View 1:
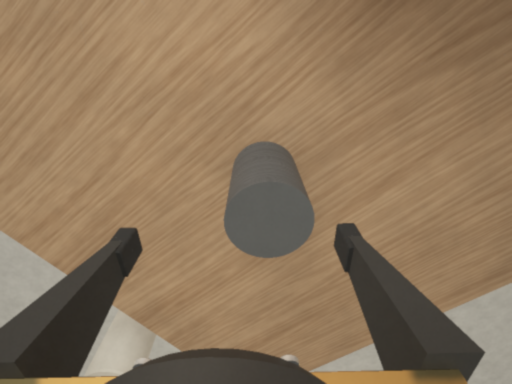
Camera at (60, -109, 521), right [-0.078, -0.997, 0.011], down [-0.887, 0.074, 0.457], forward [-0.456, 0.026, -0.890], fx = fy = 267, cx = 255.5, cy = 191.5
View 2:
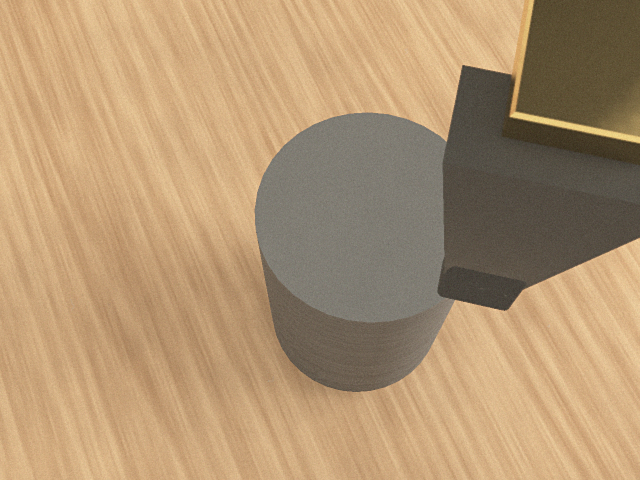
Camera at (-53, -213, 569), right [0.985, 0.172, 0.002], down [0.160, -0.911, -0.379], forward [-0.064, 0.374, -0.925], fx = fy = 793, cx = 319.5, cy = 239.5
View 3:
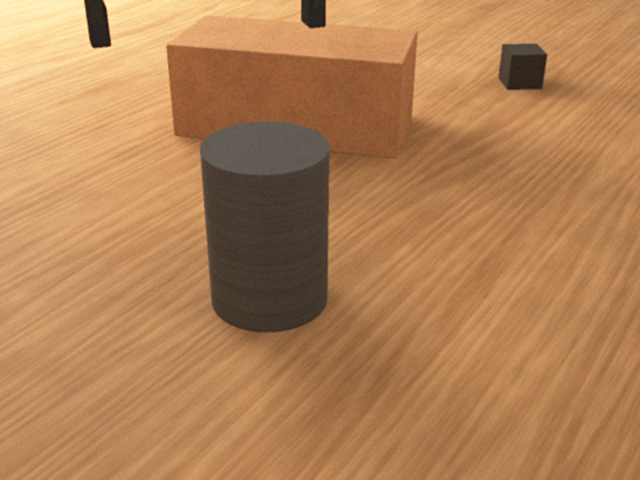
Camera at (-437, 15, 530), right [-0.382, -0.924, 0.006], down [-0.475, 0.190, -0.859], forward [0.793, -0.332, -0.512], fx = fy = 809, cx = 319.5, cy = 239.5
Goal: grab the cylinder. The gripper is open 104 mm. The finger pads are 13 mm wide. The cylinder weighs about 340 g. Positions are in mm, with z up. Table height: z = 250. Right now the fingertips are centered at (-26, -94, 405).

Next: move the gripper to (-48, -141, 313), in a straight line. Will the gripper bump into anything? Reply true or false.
true
